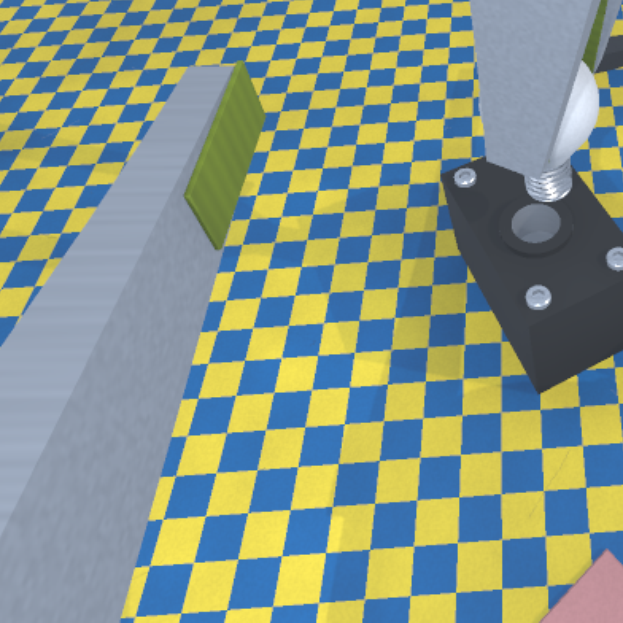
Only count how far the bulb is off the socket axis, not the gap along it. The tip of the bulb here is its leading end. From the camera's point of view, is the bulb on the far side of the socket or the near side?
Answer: The far side

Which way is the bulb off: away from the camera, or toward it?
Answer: away

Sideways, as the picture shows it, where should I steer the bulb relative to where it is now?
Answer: Further left

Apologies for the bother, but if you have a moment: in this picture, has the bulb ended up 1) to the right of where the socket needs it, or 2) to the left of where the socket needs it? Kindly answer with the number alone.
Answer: 1

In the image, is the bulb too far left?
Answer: No
